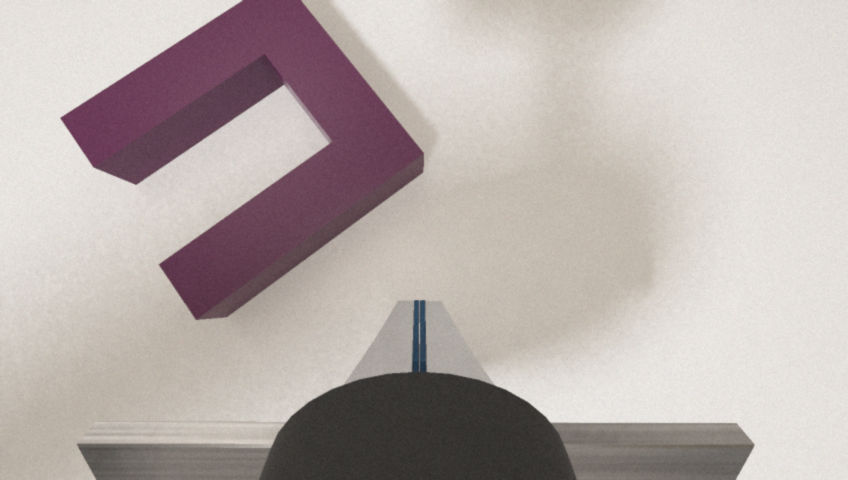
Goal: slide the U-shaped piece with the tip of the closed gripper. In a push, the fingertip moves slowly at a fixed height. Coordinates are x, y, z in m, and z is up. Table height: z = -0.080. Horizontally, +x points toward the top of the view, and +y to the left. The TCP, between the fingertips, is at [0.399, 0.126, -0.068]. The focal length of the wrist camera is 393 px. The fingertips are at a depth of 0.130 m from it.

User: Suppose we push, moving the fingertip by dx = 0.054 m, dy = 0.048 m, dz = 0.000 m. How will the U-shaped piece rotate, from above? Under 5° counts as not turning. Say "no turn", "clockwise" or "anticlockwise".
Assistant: no turn
